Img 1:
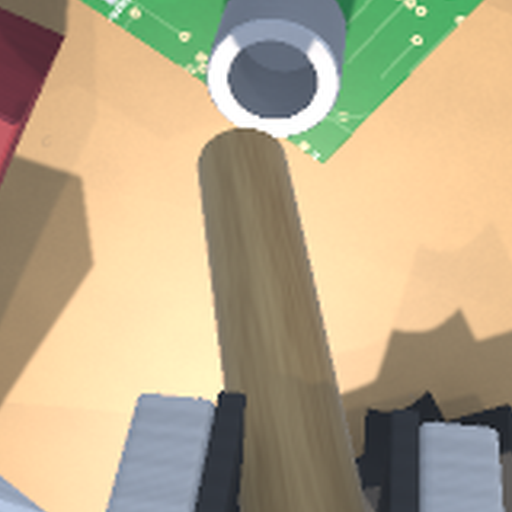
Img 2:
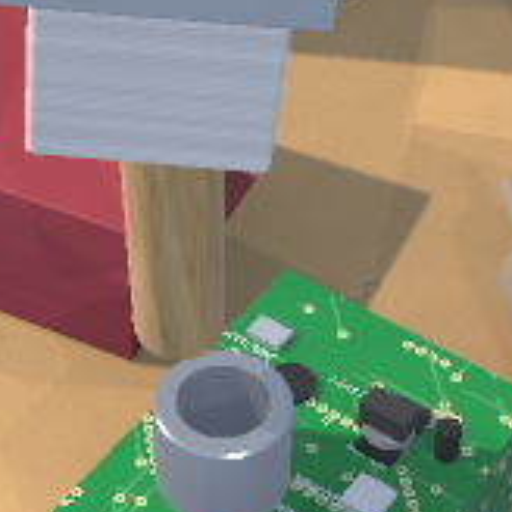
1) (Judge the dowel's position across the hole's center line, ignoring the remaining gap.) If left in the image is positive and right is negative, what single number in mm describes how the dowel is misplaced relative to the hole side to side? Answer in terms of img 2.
+5 mm

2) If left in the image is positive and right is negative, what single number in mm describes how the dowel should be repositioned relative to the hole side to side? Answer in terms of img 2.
-5 mm

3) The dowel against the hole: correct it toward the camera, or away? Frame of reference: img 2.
toward the camera

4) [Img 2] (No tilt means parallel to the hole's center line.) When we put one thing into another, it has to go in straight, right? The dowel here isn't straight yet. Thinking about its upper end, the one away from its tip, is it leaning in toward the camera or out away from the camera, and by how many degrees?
In toward the camera, 12 degrees.

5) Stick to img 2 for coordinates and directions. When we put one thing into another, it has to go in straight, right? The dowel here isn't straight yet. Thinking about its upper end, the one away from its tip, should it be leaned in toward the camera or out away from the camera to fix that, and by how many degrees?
Out away from the camera, 12 degrees.

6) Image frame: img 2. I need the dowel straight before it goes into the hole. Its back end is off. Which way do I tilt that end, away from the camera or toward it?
Away from the camera.
